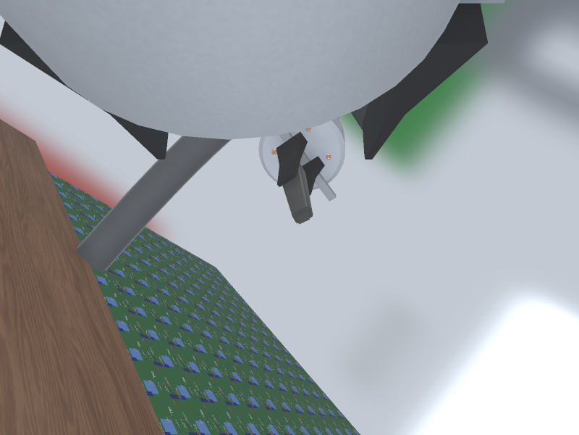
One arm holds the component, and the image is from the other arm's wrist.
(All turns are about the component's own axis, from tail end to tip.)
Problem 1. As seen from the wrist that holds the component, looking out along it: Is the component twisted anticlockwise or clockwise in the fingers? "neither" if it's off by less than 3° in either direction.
anticlockwise
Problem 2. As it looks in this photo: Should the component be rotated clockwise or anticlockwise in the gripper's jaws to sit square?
anticlockwise
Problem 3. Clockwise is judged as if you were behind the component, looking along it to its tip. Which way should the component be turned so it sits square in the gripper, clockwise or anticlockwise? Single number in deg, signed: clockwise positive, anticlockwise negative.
10
